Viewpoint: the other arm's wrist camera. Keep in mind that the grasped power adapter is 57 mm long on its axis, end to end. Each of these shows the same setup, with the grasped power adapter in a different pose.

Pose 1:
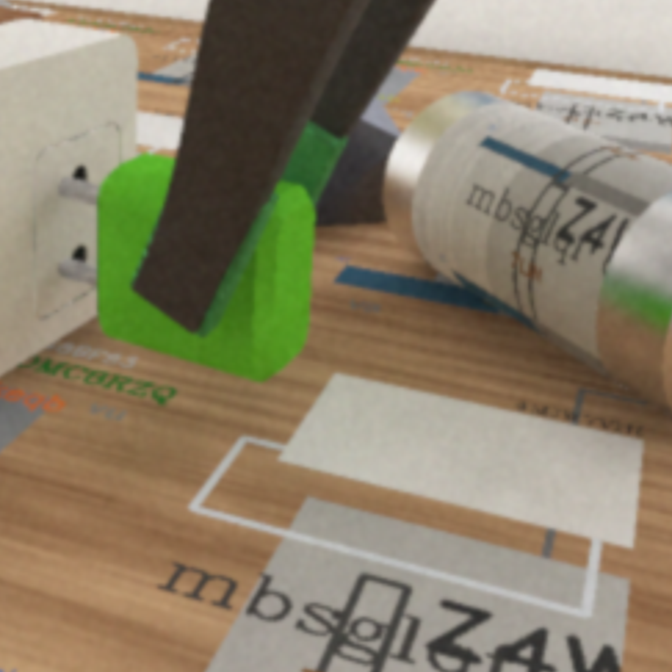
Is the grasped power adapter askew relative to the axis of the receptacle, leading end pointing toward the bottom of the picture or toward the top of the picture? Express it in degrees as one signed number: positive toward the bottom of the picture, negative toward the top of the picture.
0
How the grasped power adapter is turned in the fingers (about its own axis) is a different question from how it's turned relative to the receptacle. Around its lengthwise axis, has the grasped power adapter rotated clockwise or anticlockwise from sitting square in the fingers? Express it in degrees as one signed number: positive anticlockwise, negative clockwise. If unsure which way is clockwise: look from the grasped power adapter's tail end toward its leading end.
-6
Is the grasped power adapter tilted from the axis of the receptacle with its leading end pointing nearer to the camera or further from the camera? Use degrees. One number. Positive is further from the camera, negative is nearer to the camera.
0
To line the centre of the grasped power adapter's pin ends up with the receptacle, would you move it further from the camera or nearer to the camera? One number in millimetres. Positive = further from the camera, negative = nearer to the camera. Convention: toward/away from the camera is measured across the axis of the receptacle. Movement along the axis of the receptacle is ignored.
5.4

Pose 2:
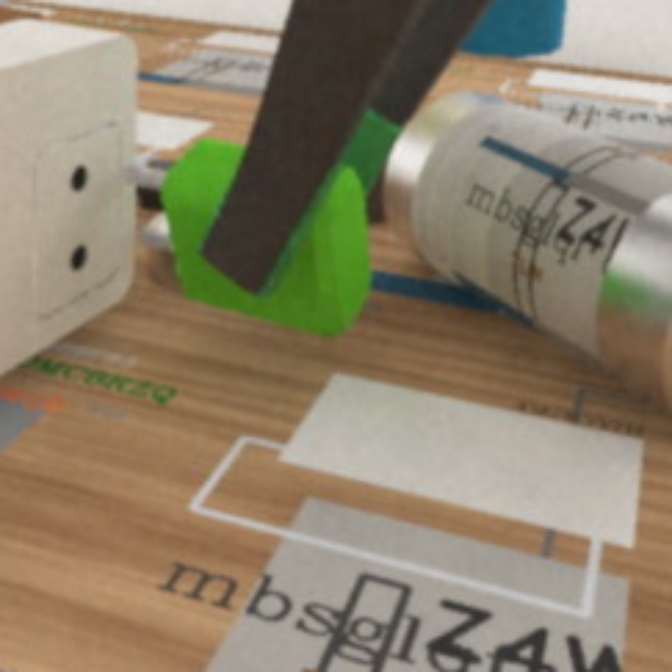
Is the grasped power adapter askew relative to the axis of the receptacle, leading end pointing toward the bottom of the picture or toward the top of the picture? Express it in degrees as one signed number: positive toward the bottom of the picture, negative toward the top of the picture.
0
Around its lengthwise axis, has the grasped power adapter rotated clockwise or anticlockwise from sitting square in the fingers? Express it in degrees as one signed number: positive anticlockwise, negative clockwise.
21
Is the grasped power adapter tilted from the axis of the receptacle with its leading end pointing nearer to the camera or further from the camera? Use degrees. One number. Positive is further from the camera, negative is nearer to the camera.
0
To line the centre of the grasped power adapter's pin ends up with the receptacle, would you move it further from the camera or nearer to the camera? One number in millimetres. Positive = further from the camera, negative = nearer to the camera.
-18.6

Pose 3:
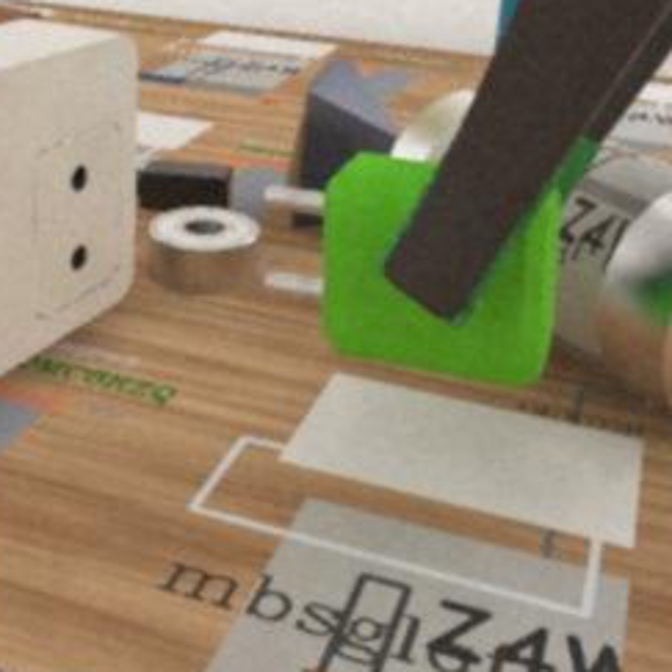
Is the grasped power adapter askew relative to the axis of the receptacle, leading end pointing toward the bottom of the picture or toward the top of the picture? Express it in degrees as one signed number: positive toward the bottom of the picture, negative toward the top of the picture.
4
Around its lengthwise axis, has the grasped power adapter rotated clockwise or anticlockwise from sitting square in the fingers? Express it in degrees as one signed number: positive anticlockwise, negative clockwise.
10
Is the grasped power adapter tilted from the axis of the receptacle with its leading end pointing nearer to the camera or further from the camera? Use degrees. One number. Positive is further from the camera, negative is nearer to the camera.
-4
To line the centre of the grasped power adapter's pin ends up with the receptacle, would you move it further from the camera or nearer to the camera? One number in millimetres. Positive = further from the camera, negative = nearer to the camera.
4.0

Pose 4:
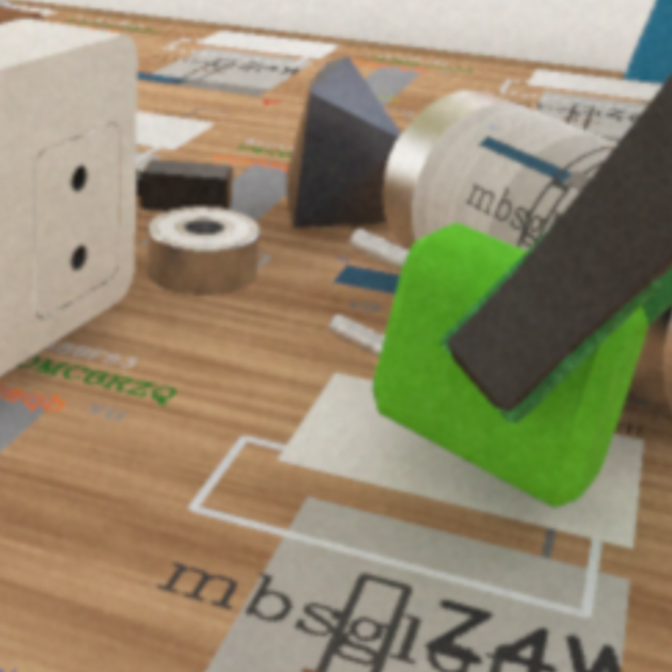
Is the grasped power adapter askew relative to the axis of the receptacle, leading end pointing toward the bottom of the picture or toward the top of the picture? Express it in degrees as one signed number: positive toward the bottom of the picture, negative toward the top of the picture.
-11
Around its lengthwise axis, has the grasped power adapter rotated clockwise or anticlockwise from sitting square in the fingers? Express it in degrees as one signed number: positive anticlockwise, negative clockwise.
12
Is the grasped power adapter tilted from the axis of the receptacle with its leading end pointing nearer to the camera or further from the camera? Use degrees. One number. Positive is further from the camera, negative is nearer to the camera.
4
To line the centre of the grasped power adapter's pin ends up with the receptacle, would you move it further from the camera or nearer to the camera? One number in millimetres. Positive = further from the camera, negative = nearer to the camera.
-1.8

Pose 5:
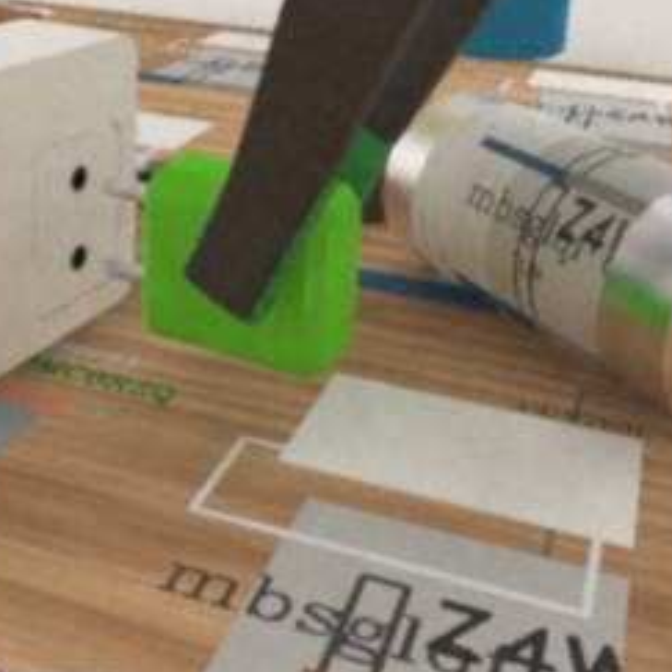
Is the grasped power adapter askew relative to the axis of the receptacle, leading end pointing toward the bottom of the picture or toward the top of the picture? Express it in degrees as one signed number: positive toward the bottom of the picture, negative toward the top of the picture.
0
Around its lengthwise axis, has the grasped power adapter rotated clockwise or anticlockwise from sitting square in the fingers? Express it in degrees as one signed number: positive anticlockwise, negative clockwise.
0
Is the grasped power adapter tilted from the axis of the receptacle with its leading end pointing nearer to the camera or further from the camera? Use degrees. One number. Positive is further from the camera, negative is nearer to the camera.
0
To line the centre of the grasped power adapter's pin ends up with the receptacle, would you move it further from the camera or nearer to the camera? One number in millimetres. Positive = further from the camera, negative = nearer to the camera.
0.0

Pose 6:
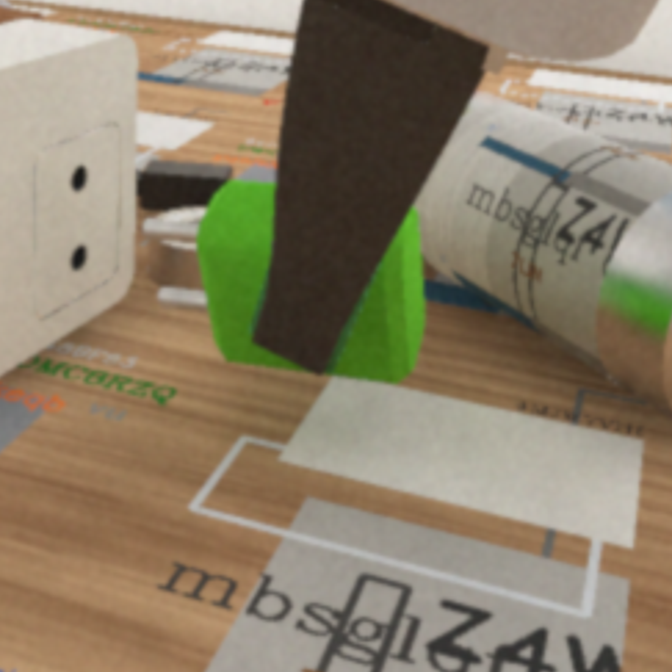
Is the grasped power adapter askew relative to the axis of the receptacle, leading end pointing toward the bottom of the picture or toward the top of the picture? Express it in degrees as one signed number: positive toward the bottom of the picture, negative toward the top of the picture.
8
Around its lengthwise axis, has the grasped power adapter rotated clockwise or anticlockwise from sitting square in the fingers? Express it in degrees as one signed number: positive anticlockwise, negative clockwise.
-9
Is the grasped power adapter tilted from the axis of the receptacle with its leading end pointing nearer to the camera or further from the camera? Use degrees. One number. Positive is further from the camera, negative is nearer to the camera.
-7
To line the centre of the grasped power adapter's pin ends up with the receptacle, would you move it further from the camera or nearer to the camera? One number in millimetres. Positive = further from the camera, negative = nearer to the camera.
0.7

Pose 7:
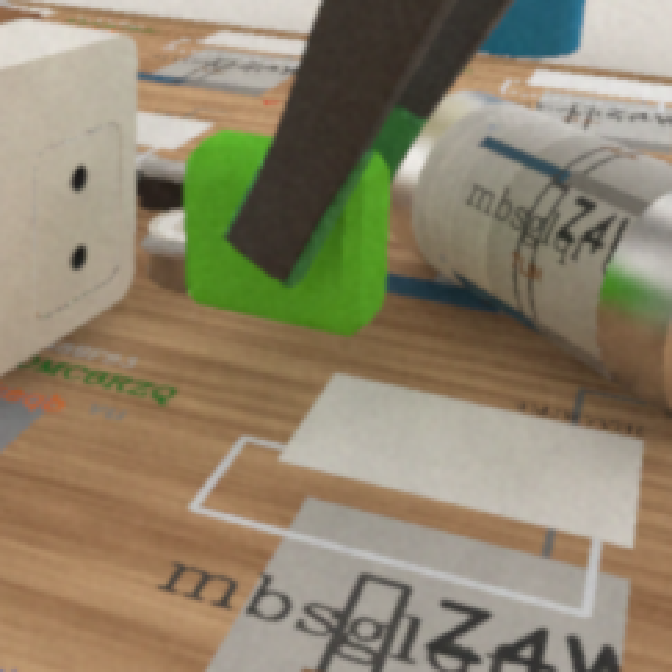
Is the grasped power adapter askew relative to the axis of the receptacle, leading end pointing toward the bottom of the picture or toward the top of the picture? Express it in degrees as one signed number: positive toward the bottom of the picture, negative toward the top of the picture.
3
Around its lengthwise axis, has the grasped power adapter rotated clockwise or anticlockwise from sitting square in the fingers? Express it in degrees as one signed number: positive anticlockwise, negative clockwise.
0
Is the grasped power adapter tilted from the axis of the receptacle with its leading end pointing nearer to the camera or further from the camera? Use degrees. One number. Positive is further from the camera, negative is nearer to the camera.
-1
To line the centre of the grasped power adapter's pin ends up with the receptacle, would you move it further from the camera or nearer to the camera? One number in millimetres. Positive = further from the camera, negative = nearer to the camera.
-13.3
